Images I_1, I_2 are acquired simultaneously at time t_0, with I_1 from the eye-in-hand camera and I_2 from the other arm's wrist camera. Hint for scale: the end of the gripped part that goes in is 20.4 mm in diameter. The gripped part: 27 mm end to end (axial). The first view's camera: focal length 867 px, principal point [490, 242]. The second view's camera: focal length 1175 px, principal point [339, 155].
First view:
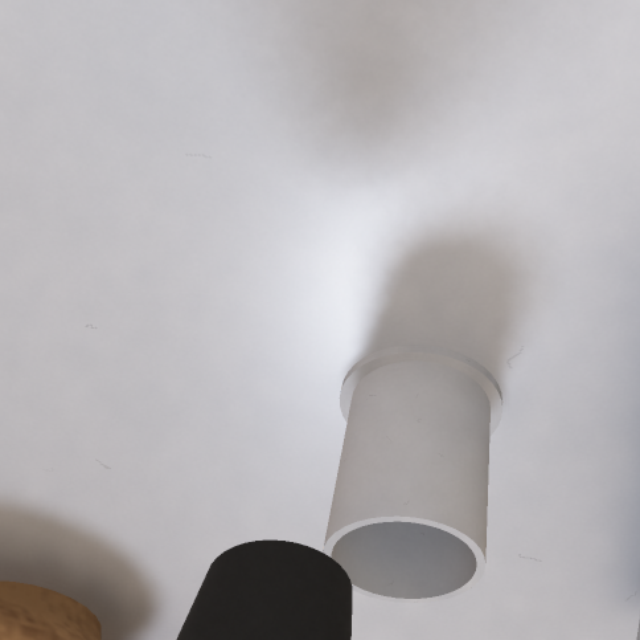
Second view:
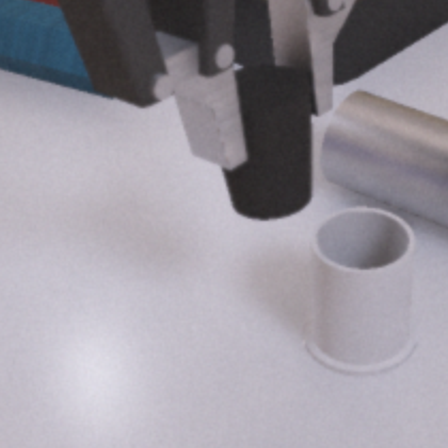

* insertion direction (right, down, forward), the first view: [0.03, -0.64, 0.77]
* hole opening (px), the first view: [404, 562]
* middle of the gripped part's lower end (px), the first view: [280, 587]
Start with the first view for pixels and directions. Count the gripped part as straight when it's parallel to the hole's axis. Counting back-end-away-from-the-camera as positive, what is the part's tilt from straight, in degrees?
-7.8 degrees
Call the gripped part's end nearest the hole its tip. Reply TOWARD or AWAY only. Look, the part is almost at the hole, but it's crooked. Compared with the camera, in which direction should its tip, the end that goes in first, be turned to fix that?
TOWARD
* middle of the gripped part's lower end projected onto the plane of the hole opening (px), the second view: [273, 242]
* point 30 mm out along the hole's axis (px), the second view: [366, 127]
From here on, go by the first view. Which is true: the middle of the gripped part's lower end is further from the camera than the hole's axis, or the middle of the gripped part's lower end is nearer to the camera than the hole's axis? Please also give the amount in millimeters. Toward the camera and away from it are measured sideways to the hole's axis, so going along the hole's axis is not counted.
12.8 mm nearer
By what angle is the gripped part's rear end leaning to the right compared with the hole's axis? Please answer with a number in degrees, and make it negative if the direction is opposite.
0.0
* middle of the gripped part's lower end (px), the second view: [271, 198]
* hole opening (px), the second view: [362, 239]
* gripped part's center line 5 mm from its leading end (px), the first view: [271, 625]
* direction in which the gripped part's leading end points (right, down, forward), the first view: [0.00, -0.53, 0.84]
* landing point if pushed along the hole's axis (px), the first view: [300, 497]
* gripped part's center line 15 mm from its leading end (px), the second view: [263, 137]
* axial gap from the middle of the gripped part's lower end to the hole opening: 12.5 mm
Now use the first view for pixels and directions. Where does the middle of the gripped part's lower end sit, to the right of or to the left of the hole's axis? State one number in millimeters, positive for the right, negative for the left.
-15.4
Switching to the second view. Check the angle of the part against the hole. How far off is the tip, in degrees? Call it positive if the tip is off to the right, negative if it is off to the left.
+5.4°
